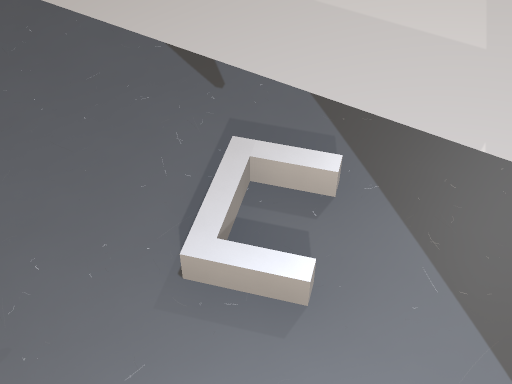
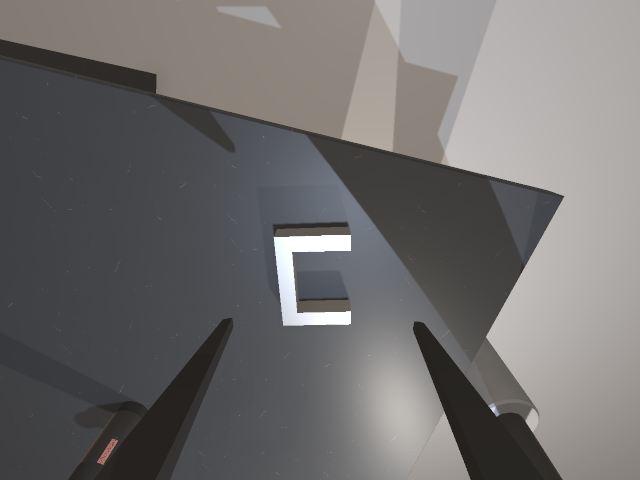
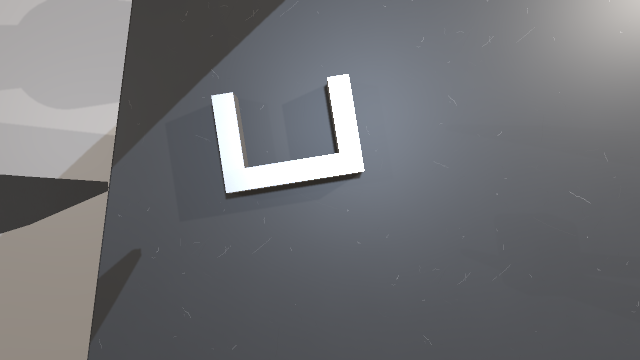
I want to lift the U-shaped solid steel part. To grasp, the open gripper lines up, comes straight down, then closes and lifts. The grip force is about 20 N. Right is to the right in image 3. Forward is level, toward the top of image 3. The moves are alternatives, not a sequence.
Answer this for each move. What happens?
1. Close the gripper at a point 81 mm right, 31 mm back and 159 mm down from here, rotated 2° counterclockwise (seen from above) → The fingers miss it, and close on air.
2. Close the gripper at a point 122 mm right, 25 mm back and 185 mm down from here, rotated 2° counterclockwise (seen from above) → A finger hits the U-shaped solid steel part on the way in.
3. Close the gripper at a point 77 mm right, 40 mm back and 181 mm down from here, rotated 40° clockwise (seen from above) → It swings in the fingers, since they grip too far from its center of mass.
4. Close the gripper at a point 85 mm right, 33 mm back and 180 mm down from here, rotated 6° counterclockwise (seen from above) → It's held firmly, and lifts cleanly.
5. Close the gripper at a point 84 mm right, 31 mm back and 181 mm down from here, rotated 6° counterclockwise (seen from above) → It's held firmly, and lifts cleanly.
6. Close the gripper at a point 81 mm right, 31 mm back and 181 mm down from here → It's held firmly, and lifts cleanly.
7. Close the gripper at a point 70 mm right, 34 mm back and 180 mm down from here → It's held firmly, and lifts cleanly.
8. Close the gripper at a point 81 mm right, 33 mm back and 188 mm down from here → It's held firmly, and lifts cleanly.
